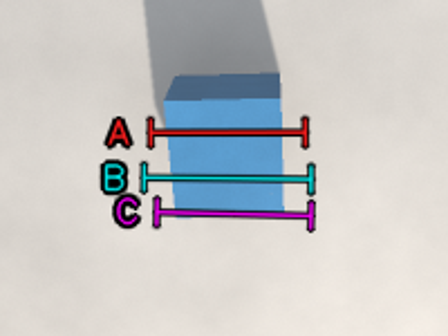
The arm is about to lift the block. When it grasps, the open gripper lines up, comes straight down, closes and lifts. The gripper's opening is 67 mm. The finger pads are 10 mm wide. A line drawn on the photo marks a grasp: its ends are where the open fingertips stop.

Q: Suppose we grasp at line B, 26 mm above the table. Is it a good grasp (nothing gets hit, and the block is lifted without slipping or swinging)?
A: Yes.
